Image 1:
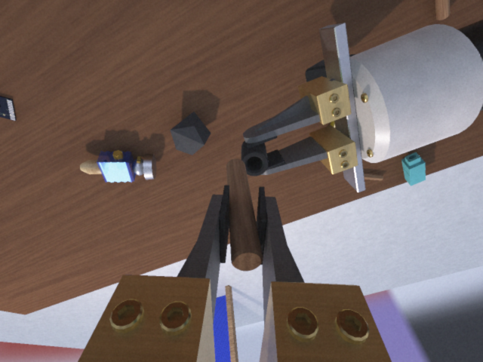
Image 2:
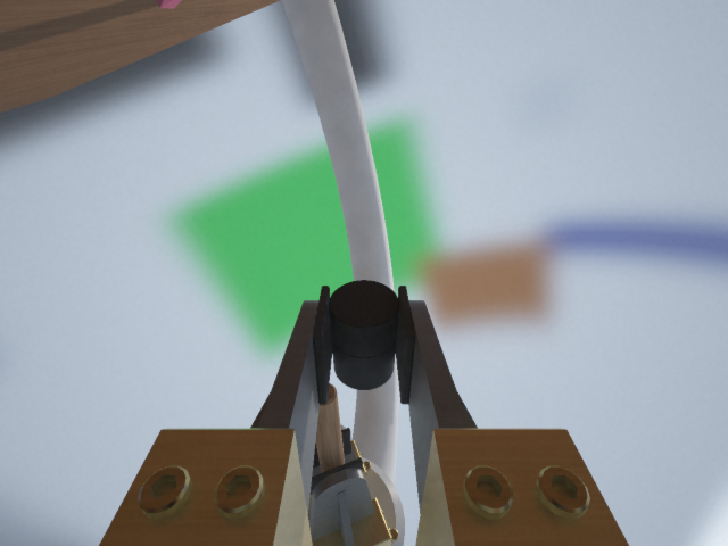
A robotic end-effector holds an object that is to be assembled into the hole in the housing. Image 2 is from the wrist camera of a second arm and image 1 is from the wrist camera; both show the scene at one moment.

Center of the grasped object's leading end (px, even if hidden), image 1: (235, 166)
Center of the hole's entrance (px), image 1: (254, 164)
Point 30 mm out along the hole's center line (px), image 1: (256, 192)
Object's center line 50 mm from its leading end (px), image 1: (244, 238)
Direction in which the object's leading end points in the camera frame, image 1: [-0.08, -0.53, 0.84]
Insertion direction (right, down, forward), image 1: [0.01, -0.53, 0.85]
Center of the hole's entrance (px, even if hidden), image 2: (363, 365)
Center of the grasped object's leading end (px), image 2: (322, 392)
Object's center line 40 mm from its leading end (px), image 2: (332, 460)
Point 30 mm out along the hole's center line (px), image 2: (363, 422)
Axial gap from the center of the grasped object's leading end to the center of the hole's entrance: 22 mm
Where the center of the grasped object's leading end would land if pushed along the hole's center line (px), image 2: (316, 347)
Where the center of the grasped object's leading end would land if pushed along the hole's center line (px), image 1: (236, 148)

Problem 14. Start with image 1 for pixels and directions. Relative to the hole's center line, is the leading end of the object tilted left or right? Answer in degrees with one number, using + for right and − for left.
-5

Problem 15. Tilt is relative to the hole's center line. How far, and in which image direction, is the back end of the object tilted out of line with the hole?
5° to the right

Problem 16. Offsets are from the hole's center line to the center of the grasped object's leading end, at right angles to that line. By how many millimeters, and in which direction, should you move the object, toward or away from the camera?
11 mm away from the camera

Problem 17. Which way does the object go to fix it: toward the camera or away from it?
Away from the camera, 11 mm.

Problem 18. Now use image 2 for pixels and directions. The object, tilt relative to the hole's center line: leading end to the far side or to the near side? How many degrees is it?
Far side, 5 deg

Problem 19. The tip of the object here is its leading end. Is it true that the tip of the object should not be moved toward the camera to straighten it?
No

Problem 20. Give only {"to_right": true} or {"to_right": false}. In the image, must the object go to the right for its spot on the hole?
{"to_right": true}
